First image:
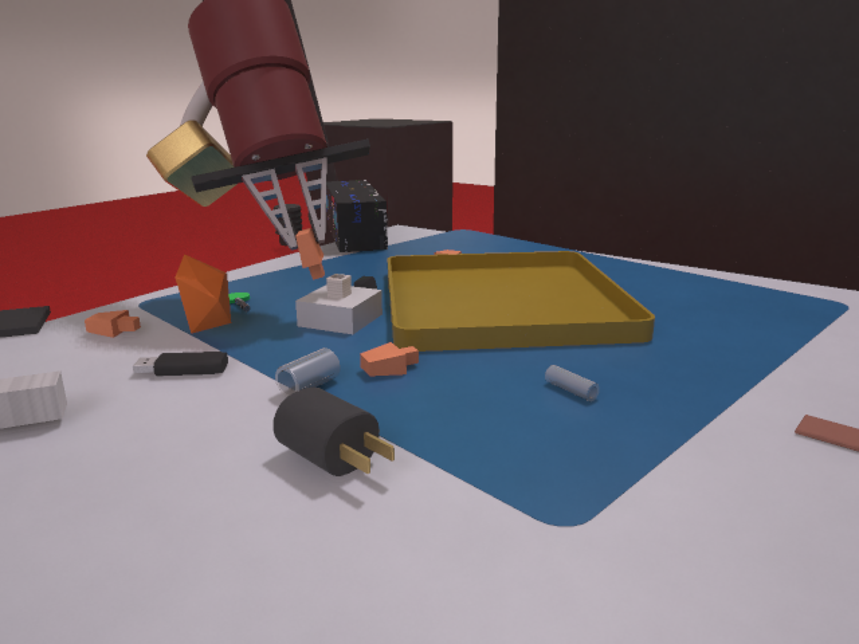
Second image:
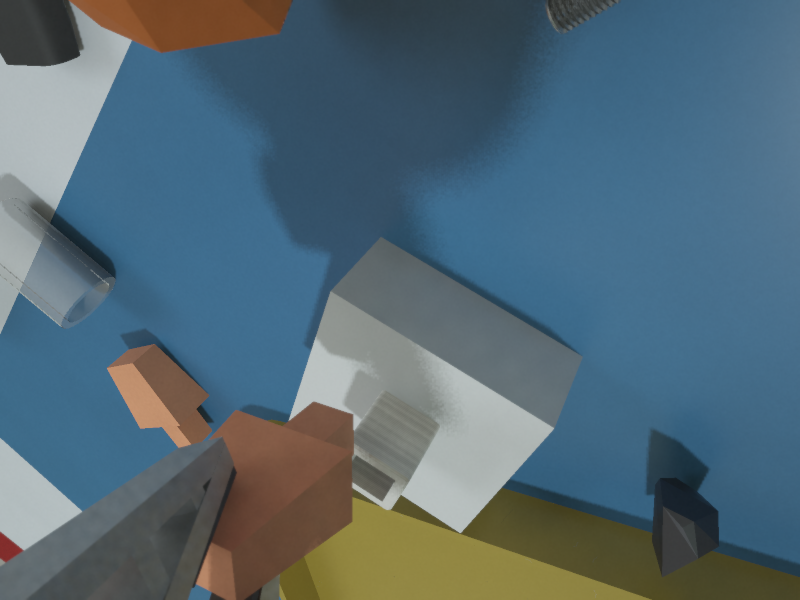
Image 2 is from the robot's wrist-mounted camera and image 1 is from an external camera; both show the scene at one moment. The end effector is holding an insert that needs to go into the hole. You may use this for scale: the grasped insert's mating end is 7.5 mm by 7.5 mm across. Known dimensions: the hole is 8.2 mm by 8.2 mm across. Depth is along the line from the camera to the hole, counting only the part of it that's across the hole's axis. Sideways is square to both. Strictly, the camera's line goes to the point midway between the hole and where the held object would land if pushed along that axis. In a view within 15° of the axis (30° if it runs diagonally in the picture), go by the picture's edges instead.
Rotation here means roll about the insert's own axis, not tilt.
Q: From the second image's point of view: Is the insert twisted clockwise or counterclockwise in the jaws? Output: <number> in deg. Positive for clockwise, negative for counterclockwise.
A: 16

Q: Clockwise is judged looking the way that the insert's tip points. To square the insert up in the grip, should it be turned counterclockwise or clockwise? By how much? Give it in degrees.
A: 16° counterclockwise

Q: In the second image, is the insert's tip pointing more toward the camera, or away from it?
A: away
